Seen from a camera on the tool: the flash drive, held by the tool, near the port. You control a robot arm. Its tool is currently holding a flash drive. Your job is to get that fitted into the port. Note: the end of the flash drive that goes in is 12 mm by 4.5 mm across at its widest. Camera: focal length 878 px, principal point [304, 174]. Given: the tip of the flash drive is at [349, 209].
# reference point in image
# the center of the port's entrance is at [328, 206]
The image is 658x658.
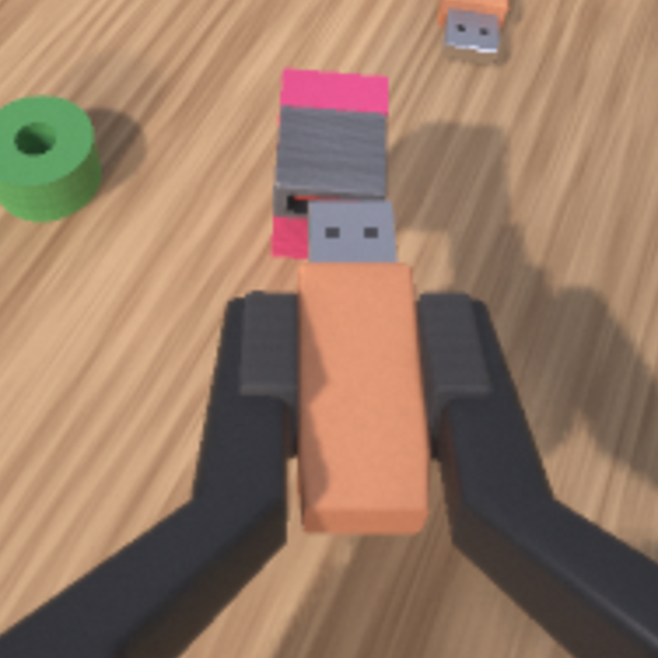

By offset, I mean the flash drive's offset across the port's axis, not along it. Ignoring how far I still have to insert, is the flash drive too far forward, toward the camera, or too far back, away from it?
It's too far forward.

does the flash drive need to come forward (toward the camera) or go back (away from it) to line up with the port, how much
back, 3 mm

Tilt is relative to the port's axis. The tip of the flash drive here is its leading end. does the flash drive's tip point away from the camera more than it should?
yes

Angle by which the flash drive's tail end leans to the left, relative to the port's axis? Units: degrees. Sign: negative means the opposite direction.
-3

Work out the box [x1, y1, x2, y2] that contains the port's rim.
[285, 194, 371, 218]

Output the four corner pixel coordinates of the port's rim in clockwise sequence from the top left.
[287, 194], [371, 201], [367, 218], [285, 212]

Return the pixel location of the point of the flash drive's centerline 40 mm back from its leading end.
[362, 489]

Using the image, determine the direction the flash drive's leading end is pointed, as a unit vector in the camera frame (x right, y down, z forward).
[-0.01, -0.79, 0.62]

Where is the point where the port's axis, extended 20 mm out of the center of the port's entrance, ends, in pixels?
[322, 331]

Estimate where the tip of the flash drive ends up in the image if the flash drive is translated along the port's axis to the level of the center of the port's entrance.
[350, 197]

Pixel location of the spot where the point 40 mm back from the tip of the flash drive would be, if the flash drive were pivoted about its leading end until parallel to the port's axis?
[341, 495]
